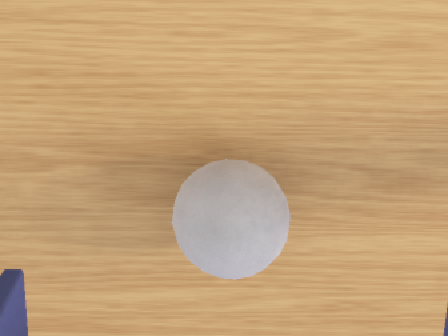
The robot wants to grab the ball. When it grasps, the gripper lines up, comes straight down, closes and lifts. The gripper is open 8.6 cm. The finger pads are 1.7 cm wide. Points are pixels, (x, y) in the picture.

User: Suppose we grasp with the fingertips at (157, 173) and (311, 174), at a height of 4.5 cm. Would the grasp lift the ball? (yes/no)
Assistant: no
